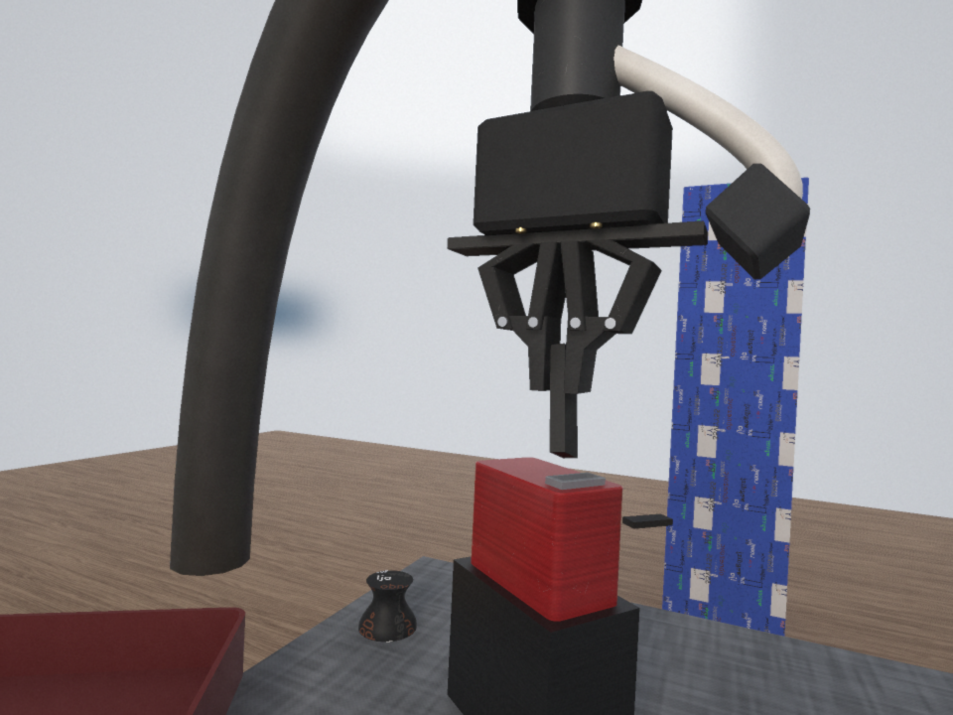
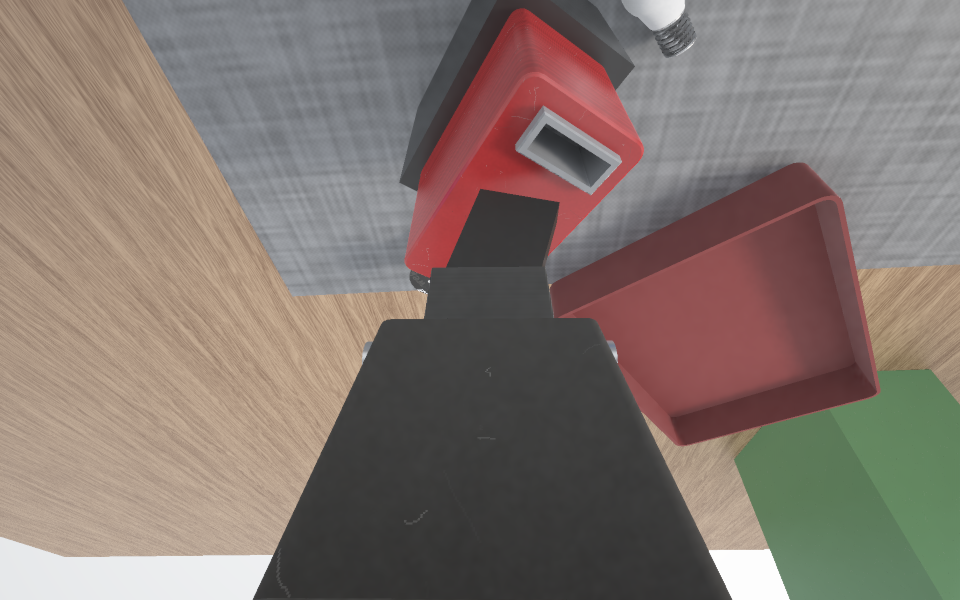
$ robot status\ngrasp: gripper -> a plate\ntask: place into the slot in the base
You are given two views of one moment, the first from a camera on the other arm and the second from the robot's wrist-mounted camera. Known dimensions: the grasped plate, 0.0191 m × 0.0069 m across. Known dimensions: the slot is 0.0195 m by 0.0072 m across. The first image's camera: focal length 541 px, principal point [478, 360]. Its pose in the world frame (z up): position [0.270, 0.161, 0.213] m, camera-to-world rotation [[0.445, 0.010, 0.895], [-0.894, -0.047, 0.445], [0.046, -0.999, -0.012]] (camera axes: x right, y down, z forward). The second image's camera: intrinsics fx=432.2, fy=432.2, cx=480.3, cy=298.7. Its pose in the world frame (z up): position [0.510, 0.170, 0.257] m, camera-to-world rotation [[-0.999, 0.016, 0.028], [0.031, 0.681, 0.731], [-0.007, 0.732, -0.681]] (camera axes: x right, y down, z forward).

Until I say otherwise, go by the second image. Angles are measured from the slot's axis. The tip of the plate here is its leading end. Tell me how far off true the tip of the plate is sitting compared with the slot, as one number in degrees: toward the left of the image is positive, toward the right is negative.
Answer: -18°
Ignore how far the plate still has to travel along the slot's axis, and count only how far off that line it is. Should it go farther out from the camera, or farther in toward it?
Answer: Farther in toward the camera, 6.3 mm.
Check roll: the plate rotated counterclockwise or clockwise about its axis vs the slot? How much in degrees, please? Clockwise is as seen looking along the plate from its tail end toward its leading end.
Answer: Counterclockwise, 32°
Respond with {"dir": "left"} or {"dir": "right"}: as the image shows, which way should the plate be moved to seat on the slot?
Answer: {"dir": "right"}
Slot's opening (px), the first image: [575, 476]
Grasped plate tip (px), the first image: [563, 455]
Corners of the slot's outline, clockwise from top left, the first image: [551, 476], [587, 473], [599, 476], [562, 480]
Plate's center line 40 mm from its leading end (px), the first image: [564, 369]
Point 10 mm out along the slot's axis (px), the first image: [576, 452]
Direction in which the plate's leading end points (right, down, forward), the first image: [-0.05, 0.95, -0.30]
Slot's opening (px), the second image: [569, 157]
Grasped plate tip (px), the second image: [519, 205]
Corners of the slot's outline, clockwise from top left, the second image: [546, 123], [611, 165], [590, 187], [526, 149]
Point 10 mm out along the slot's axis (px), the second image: [575, 180]
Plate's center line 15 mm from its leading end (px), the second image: [503, 251]
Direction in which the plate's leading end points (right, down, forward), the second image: [0.29, -0.79, 0.54]
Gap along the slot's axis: 5.9 mm
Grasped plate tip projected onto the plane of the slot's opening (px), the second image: [517, 191]
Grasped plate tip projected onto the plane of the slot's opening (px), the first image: [563, 468]
